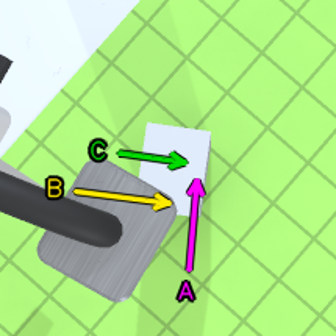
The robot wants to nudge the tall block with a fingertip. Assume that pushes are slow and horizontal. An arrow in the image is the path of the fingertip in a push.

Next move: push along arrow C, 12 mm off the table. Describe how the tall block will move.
It slides, and turns clockwise by about 40° (seen from above).
